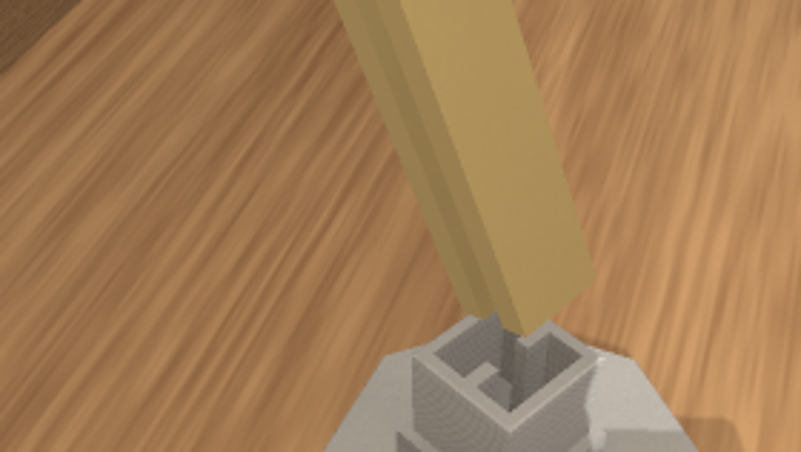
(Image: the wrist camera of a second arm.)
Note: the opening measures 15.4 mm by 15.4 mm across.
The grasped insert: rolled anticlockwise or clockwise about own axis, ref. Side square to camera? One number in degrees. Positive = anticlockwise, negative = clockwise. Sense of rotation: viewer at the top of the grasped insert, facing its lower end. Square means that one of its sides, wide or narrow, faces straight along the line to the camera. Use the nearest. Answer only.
32.4
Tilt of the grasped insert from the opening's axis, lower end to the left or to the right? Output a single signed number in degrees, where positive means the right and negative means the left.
21.5
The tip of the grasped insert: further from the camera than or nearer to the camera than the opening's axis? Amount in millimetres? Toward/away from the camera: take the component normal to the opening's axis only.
Further, 2.3 mm
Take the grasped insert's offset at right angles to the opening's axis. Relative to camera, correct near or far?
Near
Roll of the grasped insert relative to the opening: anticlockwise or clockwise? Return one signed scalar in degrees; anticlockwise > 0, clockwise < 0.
-2.7
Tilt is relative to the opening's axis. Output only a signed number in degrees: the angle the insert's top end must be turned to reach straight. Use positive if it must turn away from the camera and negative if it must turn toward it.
-9.4
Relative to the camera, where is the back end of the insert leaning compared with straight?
Away from the camera
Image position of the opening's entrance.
(507, 354)
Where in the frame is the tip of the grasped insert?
(528, 296)
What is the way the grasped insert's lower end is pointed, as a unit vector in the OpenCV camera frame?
[0.37, 0.73, 0.58]
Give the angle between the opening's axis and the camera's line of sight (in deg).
42.1°
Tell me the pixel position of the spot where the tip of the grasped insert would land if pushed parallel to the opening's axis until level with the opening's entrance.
(523, 344)
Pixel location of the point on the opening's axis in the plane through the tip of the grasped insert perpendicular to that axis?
(511, 306)
